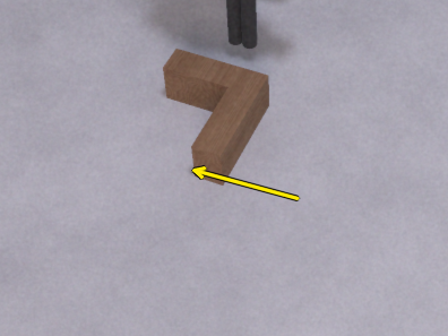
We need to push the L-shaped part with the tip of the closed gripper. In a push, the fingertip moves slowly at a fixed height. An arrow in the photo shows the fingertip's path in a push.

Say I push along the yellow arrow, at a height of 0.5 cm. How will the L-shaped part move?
It slides, and turns clockwise by about 25° (seen from above).
